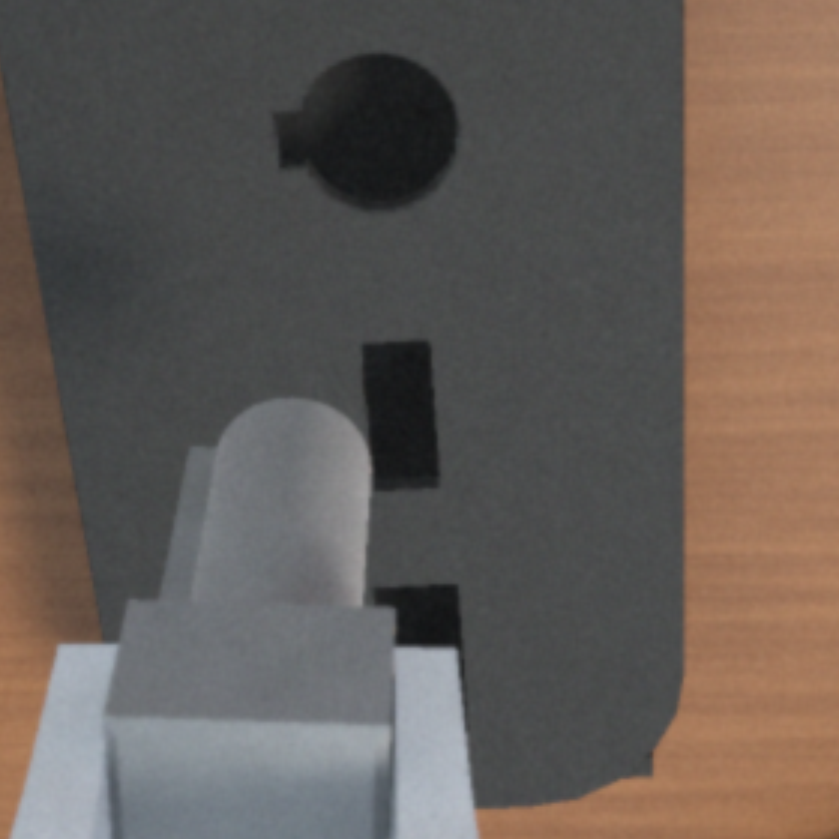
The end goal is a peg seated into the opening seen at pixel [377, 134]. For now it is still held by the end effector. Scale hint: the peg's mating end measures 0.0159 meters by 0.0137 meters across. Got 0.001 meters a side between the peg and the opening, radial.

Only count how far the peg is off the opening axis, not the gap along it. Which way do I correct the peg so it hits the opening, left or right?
right
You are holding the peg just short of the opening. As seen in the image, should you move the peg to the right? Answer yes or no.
Yes
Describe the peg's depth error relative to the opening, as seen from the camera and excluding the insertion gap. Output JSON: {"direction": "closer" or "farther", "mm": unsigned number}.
{"direction": "farther", "mm": 17.4}
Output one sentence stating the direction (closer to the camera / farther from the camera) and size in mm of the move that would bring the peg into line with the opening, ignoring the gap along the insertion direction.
Move it 17.4 mm closer to the camera.
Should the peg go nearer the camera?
Yes
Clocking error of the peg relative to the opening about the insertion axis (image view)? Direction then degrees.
CW 5.7 deg
